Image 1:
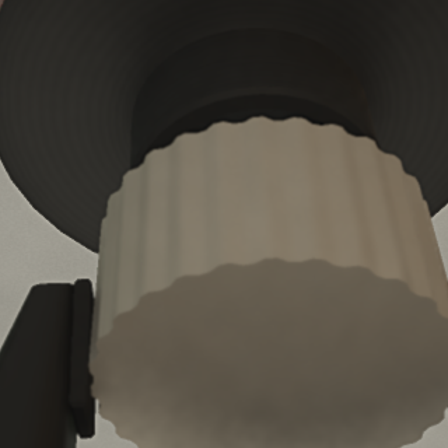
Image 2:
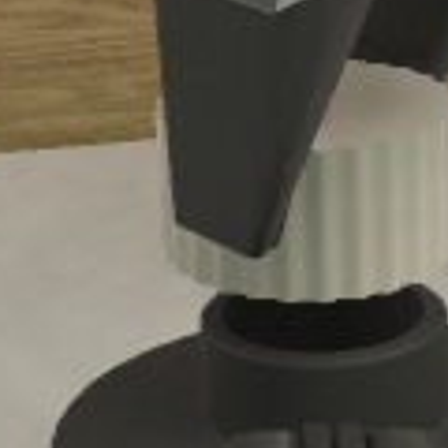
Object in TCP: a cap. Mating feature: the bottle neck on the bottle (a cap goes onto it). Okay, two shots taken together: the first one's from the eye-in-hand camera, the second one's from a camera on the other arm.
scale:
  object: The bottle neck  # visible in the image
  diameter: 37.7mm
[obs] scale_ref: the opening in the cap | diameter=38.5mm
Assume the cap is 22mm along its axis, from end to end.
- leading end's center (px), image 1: (264, 239)
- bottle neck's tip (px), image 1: (257, 190)
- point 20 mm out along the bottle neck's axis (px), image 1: (270, 299)
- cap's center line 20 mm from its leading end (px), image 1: (275, 368)
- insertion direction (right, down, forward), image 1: [-0.02, -0.56, 0.83]
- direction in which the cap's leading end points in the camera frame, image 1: [0.00, -0.59, 0.81]
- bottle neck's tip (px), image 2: (322, 309)
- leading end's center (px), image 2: (309, 239)
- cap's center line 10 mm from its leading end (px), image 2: (307, 176)
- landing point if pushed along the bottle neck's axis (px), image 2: (312, 308)
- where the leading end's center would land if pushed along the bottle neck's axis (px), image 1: (257, 182)
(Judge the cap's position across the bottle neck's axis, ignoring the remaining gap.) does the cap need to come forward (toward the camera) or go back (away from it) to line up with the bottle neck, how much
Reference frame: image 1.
back, 1.6 mm
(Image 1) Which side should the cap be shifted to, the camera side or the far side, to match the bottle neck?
The far side, 1.6 mm.
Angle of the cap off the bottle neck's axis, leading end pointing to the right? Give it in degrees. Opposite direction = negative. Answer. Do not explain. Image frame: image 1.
+1.5
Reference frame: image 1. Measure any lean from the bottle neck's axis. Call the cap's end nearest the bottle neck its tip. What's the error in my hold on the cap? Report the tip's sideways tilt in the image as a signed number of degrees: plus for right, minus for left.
1.5°
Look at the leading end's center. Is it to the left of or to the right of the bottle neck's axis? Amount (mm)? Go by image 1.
right, 0.2 mm
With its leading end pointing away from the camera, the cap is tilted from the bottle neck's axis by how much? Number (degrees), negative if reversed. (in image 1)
-1.8
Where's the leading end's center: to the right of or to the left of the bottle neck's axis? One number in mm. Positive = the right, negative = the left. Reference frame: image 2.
-1.5
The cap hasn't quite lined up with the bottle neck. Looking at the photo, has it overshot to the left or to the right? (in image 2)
It has overshot to the left.
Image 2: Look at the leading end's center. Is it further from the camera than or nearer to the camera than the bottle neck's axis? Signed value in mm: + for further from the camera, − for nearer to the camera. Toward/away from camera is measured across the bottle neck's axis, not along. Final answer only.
+0.7
